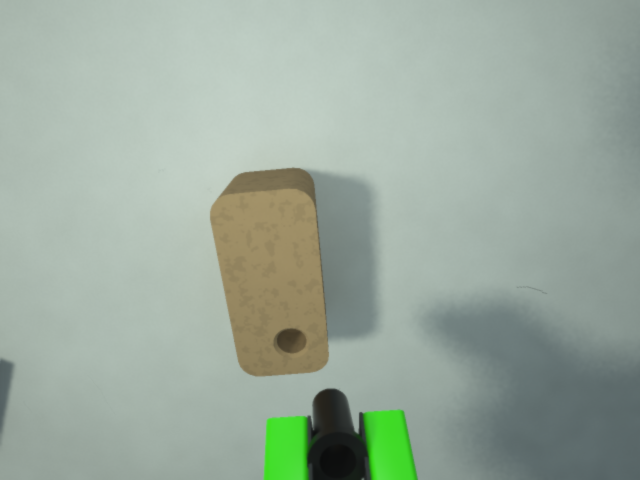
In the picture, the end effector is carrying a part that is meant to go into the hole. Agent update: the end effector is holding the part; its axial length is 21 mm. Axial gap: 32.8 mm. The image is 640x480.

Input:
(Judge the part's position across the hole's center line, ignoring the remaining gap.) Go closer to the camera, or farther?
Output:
Farther.
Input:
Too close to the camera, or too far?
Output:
Too close.
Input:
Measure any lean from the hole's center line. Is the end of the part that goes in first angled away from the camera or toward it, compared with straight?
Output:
away
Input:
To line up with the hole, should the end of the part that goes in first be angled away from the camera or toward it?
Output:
toward
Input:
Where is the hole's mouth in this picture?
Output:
(291, 343)
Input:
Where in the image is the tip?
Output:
(330, 405)
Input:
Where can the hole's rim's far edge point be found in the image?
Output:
(291, 355)
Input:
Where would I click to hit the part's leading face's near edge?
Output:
(330, 388)
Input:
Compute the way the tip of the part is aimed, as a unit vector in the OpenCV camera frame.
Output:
[-0.03, -0.10, 0.99]
